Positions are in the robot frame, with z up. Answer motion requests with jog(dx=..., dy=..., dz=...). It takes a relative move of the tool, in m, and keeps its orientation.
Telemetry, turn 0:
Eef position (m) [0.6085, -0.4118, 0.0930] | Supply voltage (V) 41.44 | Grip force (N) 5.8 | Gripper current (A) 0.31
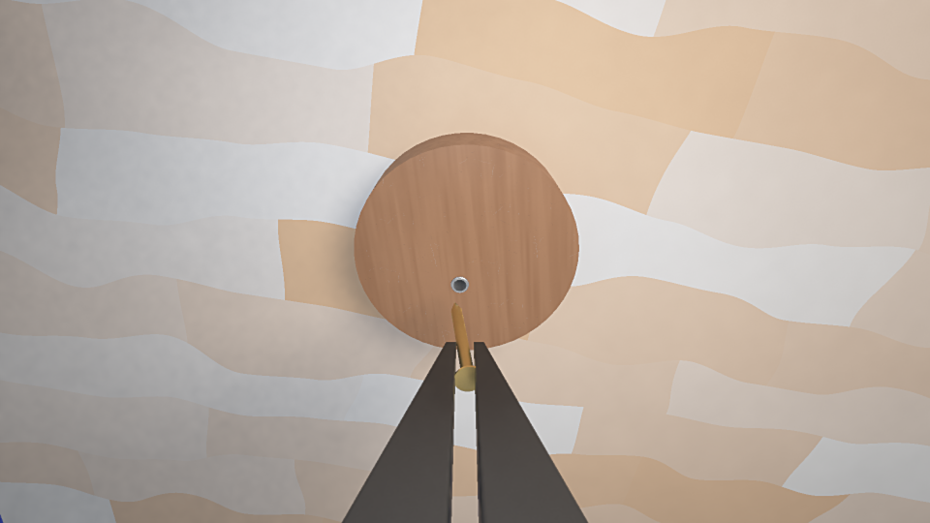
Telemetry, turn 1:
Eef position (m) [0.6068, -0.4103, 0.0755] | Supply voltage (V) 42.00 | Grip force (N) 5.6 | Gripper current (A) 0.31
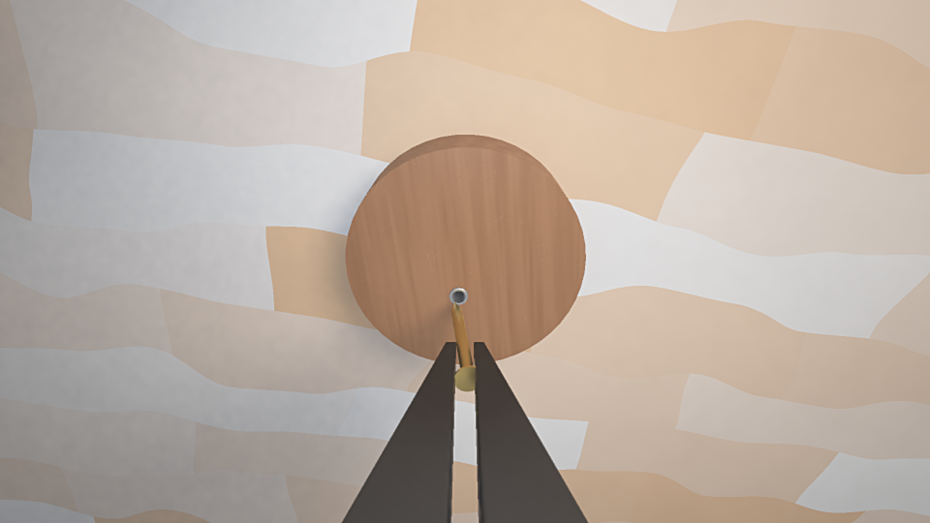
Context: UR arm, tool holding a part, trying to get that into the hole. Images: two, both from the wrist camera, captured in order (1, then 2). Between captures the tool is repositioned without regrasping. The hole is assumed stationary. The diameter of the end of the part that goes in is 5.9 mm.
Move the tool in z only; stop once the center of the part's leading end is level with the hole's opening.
jog(dx=0.0000, dy=0.0000, dz=-0.0002)
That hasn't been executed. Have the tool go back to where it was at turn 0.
jog(dx=0.0017, dy=-0.0015, dz=0.0175)
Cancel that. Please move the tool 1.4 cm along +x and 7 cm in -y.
jog(dx=0.0140, dy=-0.0700, dz=0.0000)
